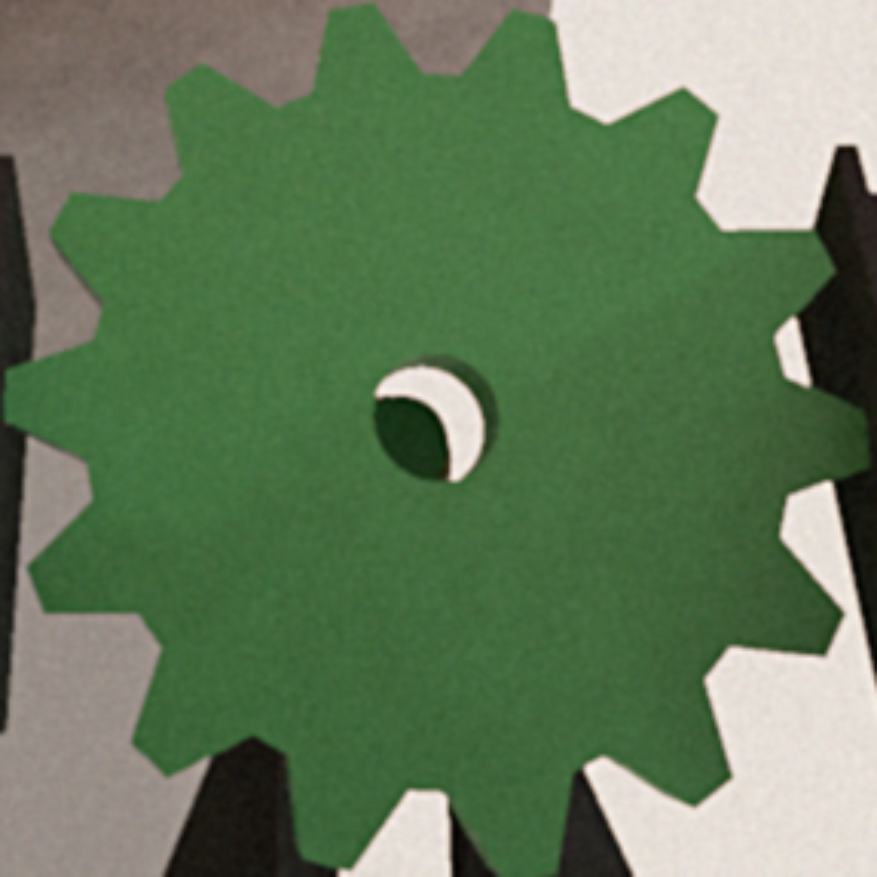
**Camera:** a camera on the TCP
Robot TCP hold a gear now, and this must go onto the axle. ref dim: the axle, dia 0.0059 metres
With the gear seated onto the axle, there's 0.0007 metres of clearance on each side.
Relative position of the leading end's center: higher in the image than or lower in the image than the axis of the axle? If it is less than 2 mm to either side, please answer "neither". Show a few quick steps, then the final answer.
Leading end at (422, 428), axle at (402, 442)
Gap along the axis ≈ 2.5 mm
Pushed straight on, it lands at (419, 431)
Its miss has a component of 10.3 px up in the image
Scale that way ≈ 16.28 px/mm
Offset = 10.3 / 16.28 = 0.6 mm
Answer: neither
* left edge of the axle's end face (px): (355, 442)
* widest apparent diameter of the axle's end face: 97 px
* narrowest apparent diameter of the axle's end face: 93 px
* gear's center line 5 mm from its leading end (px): (430, 422)
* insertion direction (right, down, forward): [0.05, 0.28, 0.96]
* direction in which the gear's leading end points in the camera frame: [0.02, 0.28, 0.96]
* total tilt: 2 deg
